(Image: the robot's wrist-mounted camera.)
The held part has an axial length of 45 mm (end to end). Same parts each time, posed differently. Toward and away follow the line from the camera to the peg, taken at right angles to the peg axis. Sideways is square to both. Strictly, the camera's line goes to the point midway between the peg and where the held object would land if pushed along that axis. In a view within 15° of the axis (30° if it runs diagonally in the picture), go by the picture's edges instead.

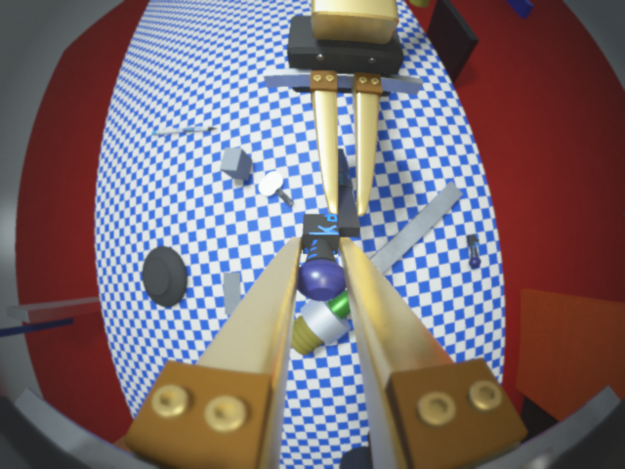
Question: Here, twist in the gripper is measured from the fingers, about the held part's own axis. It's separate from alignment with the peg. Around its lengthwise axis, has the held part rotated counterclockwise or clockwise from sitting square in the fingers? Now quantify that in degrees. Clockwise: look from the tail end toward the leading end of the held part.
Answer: 0°
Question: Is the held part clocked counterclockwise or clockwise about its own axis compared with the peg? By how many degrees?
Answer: 0°
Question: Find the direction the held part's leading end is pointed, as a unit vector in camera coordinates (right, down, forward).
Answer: [0.01, -0.59, 0.81]

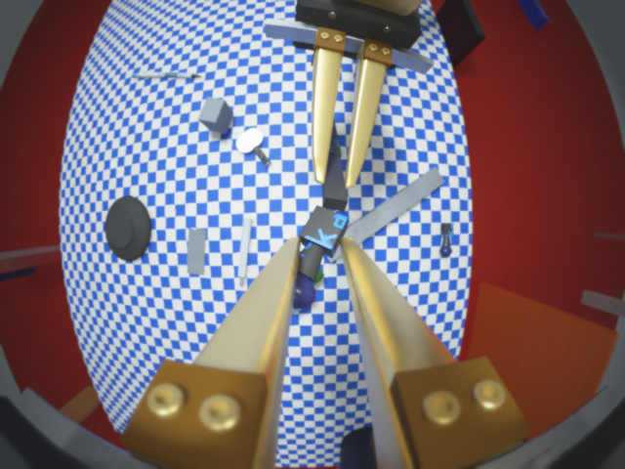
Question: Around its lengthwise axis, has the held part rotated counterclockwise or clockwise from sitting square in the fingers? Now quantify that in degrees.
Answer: Counterclockwise, 5°
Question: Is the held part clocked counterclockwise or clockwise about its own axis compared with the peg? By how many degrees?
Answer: Counterclockwise, 11°
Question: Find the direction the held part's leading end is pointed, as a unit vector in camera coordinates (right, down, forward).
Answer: [0.46, -0.82, 0.34]

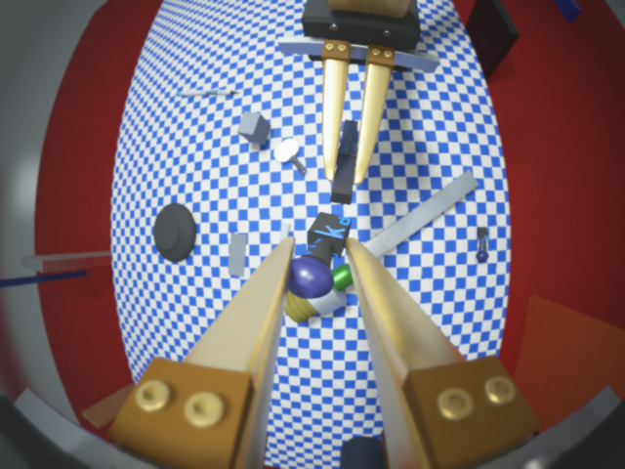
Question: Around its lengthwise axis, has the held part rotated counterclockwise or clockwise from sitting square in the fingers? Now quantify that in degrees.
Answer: Clockwise, 2°
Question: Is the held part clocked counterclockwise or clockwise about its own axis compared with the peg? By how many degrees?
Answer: Counterclockwise, 1°
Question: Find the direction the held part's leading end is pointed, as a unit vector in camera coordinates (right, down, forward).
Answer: [0.33, -0.56, 0.76]

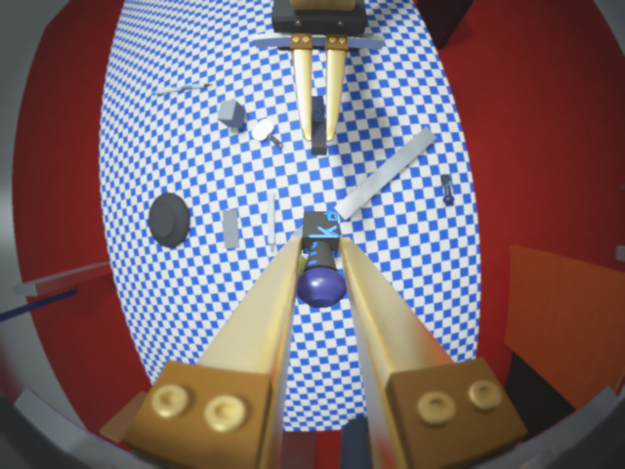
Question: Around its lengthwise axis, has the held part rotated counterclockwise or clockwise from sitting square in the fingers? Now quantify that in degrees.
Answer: 0°
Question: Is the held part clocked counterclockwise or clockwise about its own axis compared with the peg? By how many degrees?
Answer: 0°
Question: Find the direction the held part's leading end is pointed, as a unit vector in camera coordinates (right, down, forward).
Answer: [0.01, -0.72, 0.69]

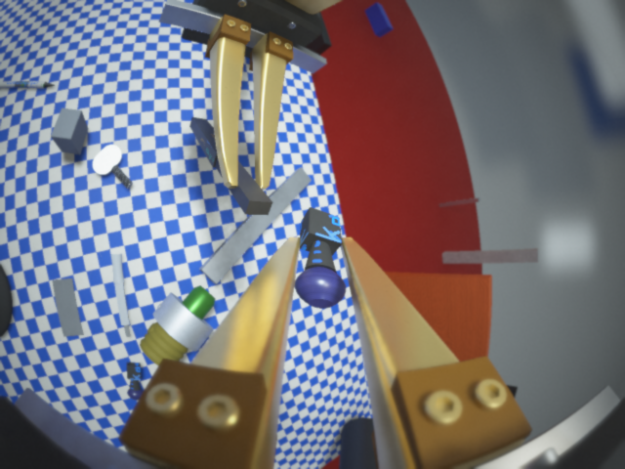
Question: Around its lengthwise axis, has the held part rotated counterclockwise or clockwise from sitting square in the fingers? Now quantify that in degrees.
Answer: Clockwise, 24°
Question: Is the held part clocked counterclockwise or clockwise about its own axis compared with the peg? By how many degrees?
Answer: Counterclockwise, 3°
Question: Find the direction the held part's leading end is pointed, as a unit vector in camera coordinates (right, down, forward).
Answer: [0.01, -0.72, 0.69]

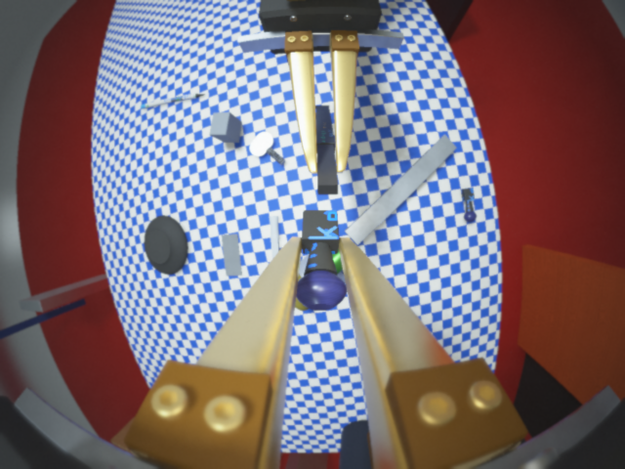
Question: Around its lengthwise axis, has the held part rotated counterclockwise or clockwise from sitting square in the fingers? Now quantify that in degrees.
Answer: Counterclockwise, 1°
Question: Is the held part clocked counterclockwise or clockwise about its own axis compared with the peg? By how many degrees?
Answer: Clockwise, 1°
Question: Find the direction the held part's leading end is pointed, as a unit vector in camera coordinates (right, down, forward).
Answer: [0.01, -0.79, 0.62]
